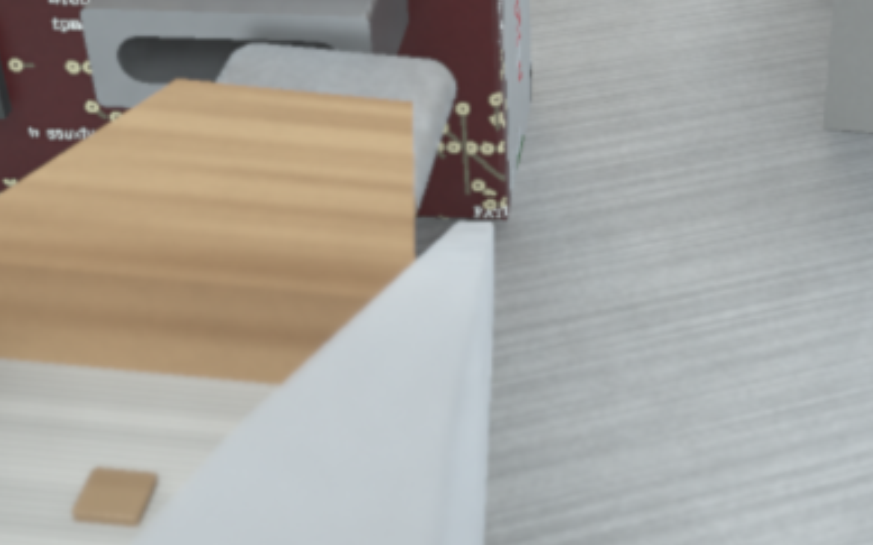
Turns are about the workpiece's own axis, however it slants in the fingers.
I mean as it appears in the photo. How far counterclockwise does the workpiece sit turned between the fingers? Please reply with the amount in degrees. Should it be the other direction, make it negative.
-3
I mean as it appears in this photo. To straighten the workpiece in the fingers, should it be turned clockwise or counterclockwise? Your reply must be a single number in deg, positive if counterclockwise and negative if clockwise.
3
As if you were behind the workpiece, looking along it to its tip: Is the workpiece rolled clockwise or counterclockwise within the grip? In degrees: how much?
3° clockwise
